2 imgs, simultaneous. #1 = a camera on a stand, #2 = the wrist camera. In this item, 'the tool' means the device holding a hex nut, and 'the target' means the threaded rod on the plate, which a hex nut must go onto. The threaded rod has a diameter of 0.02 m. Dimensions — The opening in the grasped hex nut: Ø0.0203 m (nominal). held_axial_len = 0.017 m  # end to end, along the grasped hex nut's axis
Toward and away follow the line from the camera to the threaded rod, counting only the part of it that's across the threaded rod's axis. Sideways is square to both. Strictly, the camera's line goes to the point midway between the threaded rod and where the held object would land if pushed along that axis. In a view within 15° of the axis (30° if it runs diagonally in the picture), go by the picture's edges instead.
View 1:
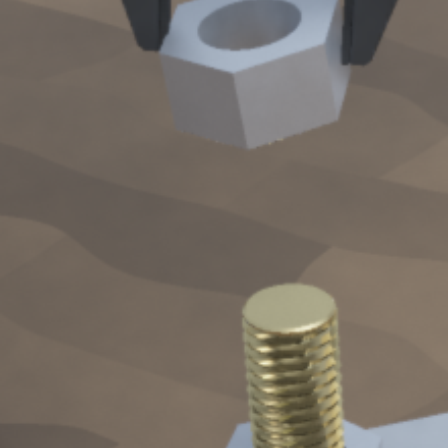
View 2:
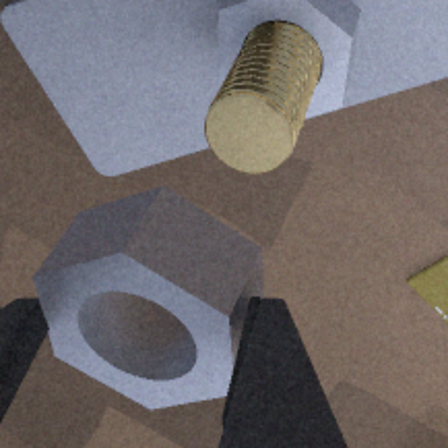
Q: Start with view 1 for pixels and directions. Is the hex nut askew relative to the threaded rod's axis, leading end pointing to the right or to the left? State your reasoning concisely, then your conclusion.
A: Leading end at (264, 101)
10 mm back along its center line: (255, 56)
If it were straight, that would be at (260, 54)
The difference has a component of 5.4 px to the left
At about 5.19 px/mm, that's 5.4 / 5.19 = 1.0 mm
Its rear end leans asin(1.0 / 10) = 6° that way, so its leading end points to the right
=> right
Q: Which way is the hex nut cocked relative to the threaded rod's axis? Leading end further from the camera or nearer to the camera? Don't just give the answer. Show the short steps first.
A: Leading end at (264, 101)
10 mm back along its center line: (255, 56)
If it were straight, that would be at (260, 54)
The difference has a component of 1.3 px nearer to the camera
At about 2.21 px/mm, that's 1.3 / 2.21 = 0.6 mm
Its rear end leans asin(0.6 / 10) = 3° that way, so its leading end points further from the camera
=> further
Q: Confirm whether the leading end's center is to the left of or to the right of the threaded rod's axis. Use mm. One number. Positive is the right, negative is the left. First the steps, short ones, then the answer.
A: Leading end at (264, 101), threaded rod at (289, 306)
Gap along the axis ≈ 46.3 mm
Pushed straight on, it lands at (278, 306)
Its miss has a component of 10.6 px to the left
Scale that way ≈ 4.88 px/mm
Offset = 10.6 / 4.88 = 2.2 mm
=> -2.2
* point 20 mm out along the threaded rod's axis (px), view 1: (283, 220)
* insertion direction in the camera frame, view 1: [0.04, 0.82, 0.57]
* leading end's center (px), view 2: (175, 269)
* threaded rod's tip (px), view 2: (248, 136)
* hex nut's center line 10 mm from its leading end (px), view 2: (153, 308)
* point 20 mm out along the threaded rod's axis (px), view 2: (224, 187)
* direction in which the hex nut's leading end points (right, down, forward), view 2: [0.21, -0.69, 0.69]
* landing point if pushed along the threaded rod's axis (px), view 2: (238, 136)
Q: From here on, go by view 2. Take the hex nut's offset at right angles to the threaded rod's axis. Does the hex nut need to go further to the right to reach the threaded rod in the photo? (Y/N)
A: Y
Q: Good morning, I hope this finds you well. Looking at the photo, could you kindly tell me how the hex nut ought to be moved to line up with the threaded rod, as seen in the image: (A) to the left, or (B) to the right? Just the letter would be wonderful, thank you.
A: B
